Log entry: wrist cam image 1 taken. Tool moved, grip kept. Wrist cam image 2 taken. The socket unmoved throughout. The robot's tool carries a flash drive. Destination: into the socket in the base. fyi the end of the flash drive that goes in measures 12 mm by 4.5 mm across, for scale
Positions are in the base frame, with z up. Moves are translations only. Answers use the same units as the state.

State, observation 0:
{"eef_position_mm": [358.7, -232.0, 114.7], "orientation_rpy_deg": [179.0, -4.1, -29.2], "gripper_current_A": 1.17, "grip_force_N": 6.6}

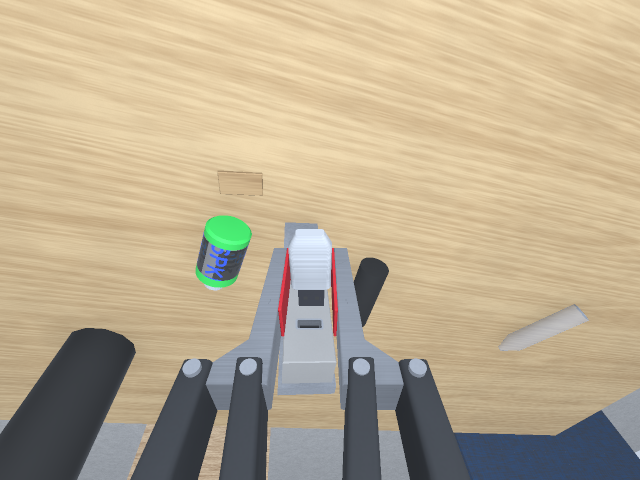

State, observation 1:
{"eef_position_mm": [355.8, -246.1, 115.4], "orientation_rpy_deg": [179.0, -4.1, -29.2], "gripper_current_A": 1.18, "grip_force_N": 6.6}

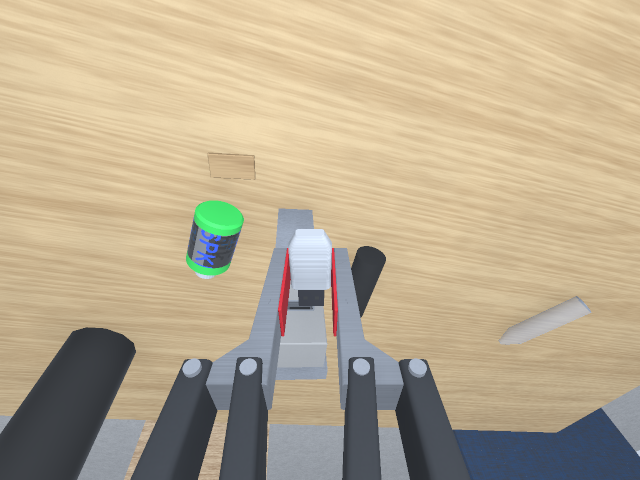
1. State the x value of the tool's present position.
355.8 mm
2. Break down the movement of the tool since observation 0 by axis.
[-2.9, -14.1, 0.7]
